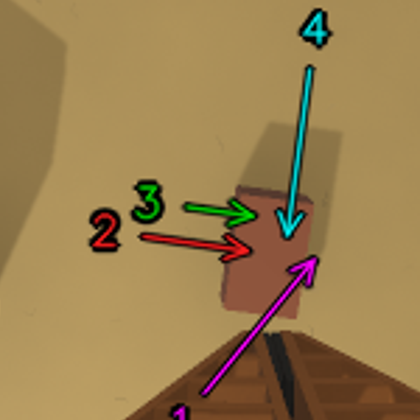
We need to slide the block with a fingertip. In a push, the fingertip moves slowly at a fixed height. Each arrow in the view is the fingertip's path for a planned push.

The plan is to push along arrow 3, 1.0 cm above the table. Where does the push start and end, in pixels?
From (186, 207) to (252, 216)

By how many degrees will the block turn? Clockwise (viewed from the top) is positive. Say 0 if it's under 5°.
25
